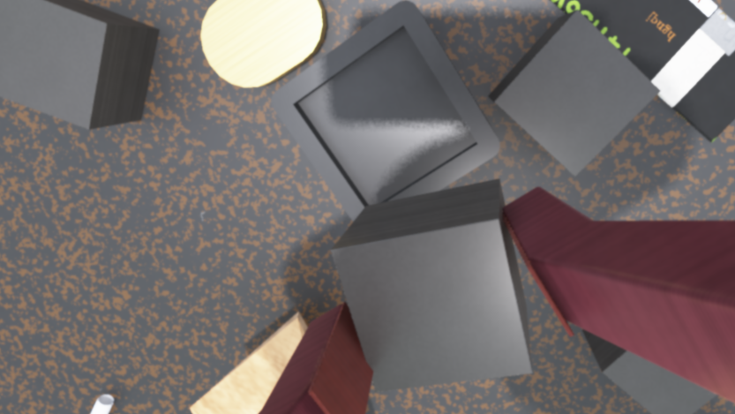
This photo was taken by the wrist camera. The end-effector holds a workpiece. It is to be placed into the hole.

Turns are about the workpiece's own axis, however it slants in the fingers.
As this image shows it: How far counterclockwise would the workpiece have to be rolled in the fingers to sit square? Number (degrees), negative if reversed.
19
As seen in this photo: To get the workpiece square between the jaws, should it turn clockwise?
No
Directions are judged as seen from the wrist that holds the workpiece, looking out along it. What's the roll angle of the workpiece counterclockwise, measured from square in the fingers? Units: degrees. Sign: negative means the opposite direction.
-19
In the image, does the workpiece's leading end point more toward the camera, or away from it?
Away
